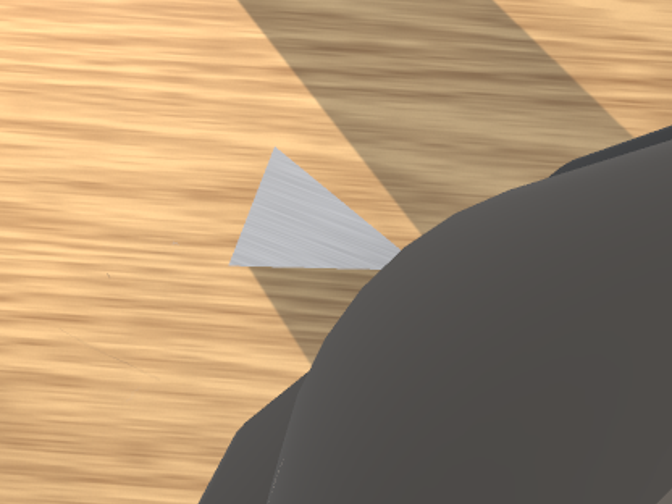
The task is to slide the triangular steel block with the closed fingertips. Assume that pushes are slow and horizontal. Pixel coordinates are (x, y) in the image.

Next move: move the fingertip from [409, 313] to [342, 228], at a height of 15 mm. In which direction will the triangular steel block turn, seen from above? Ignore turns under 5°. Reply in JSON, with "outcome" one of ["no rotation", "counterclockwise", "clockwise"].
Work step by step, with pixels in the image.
In the image, it goes mostly up.
The center of mass is at [311, 228].
The push's line passes right of the center of mass.
Pushing up, right of the center of mass, turns it counterclockwise.
Answer: {"outcome": "counterclockwise"}
